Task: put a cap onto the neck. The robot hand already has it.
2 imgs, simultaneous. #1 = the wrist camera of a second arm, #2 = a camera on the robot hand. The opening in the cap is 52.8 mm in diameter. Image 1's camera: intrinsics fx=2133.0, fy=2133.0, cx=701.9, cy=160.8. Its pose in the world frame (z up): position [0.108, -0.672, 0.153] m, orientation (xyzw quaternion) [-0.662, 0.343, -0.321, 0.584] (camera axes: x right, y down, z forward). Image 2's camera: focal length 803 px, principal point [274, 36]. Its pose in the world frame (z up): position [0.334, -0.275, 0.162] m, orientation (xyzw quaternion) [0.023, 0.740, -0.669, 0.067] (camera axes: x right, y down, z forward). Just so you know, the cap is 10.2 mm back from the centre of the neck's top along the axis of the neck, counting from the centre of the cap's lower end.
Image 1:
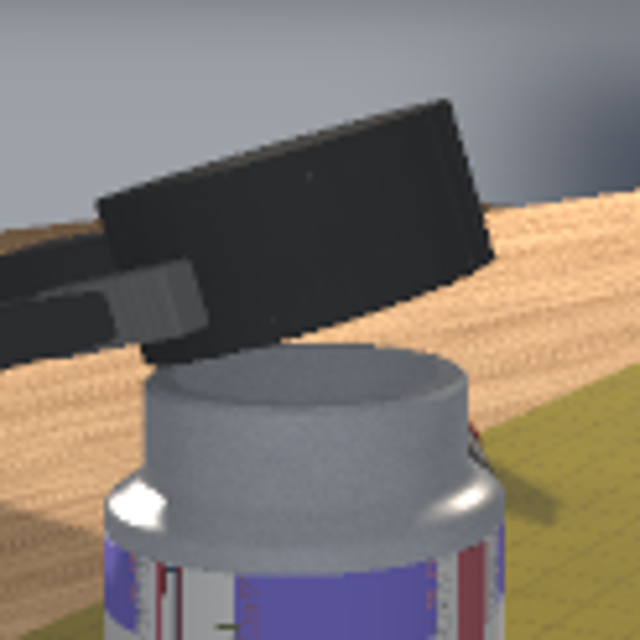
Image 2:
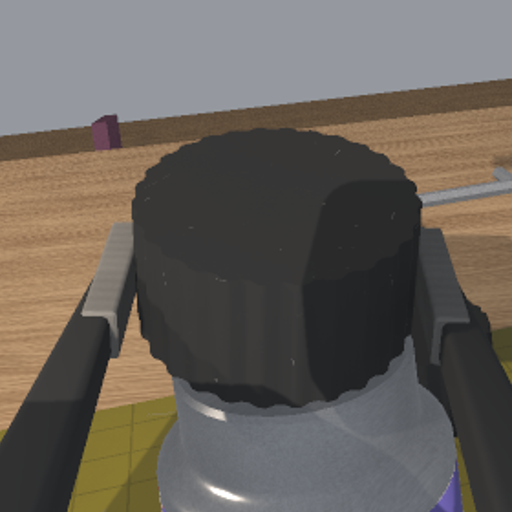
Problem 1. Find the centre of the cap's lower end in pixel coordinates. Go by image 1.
[322, 308]

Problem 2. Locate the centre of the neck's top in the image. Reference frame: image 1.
[308, 372]

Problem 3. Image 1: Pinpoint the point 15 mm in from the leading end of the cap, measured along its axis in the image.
[295, 217]

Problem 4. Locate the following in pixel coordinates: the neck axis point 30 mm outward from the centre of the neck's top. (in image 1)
[308, 184]

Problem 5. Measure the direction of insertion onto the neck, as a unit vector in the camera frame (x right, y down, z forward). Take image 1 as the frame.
[-0.02, 0.99, 0.11]

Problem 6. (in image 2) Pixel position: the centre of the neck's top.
[291, 349]

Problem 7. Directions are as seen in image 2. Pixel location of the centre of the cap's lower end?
[275, 301]

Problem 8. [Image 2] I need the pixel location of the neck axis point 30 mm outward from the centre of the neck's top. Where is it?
[273, 211]

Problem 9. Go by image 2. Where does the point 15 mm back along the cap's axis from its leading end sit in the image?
[276, 241]

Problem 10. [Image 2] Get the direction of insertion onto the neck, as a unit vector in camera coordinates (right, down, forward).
[0.13, 0.99, 0.10]

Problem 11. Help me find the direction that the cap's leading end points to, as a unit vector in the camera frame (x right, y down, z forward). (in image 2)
[-0.01, 0.94, 0.35]

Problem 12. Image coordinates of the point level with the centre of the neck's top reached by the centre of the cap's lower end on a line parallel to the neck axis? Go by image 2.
[281, 347]

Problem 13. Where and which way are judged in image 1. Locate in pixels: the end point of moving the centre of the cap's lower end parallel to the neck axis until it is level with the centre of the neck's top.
[322, 371]

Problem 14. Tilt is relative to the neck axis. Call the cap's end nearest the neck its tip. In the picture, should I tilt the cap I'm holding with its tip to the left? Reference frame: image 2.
No

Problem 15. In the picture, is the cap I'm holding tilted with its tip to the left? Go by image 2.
Yes

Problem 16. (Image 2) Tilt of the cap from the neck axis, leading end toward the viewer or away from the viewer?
away

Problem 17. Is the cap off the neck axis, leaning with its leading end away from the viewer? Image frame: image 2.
yes

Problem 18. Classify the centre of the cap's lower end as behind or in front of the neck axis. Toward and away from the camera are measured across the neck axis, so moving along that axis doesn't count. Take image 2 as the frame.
behind

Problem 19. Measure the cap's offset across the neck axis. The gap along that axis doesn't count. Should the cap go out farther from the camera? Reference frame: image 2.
No
